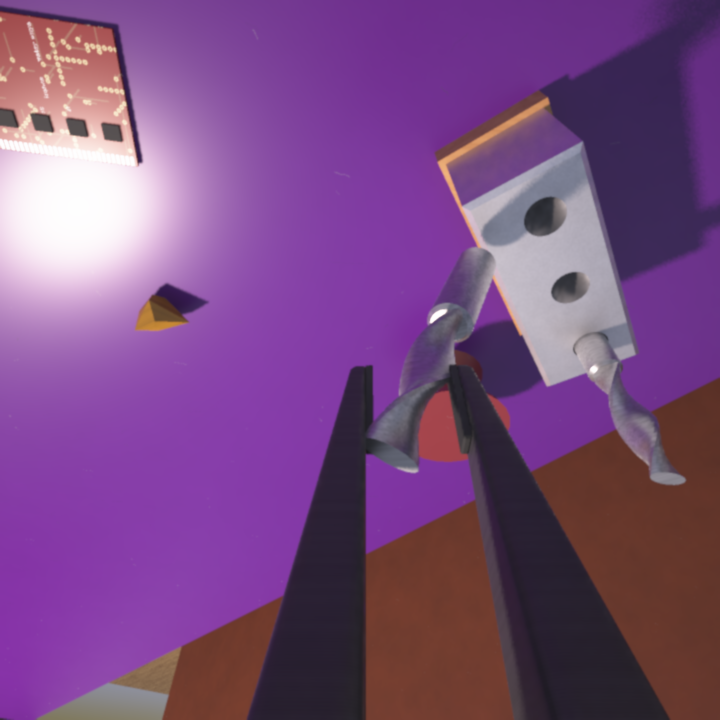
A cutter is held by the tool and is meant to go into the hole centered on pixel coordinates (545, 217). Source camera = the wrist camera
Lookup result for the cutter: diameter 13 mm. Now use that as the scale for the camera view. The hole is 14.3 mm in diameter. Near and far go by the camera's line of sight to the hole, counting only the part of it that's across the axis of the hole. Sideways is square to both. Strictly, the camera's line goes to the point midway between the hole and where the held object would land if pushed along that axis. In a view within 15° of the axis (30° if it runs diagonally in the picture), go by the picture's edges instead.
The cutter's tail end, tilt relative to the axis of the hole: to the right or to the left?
Left
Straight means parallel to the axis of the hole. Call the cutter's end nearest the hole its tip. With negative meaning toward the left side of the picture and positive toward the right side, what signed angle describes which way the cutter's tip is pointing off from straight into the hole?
+17°
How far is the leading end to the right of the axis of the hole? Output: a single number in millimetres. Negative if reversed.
-25.8
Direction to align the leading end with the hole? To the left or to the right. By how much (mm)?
Right, 25.8 mm
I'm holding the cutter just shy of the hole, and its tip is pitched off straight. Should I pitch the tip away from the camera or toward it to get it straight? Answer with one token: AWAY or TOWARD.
TOWARD
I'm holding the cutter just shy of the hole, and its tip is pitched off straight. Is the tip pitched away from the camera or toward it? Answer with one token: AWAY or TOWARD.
AWAY
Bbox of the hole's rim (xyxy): [524, 196, 566, 236]
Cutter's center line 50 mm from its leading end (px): [439, 346]
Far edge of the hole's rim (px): [552, 233]
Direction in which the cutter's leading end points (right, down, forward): [0.38, -0.59, 0.71]
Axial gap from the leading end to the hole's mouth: 12.8 mm
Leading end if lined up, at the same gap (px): [557, 234]
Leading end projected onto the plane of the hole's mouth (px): [470, 245]
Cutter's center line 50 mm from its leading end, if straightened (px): [512, 362]
